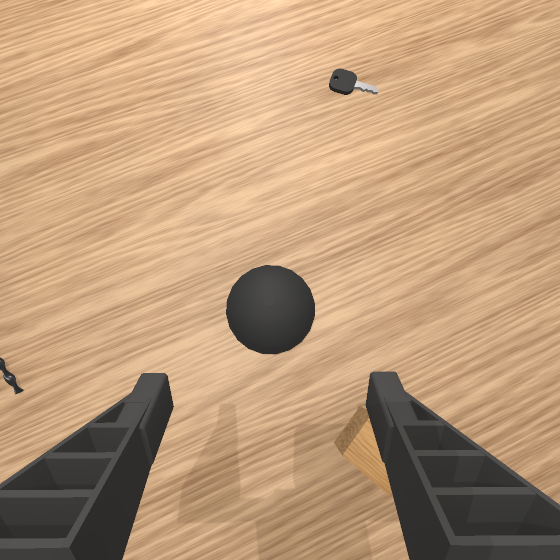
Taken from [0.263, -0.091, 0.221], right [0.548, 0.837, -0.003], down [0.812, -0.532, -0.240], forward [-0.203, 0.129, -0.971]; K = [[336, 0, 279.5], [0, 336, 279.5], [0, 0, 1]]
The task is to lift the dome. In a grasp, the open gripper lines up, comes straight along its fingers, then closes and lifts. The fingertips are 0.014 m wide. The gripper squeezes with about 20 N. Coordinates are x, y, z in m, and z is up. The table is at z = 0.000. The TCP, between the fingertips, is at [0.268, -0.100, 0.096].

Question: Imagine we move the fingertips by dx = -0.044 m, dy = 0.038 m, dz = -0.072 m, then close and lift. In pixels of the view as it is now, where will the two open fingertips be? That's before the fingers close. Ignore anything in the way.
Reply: [228, 281] and [344, 280]

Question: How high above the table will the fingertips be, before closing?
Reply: 0.024 m

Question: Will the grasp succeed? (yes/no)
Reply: no

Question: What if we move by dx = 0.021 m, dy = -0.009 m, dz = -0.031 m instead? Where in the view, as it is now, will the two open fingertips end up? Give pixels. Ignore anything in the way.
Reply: [198, 439] and [361, 438]

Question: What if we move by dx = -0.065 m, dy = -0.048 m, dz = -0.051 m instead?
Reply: [63, 325] and [196, 324]

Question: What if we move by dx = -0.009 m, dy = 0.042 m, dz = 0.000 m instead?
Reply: [257, 306] and [442, 305]

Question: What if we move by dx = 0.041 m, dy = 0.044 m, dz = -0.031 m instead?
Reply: [328, 409] and [488, 408]
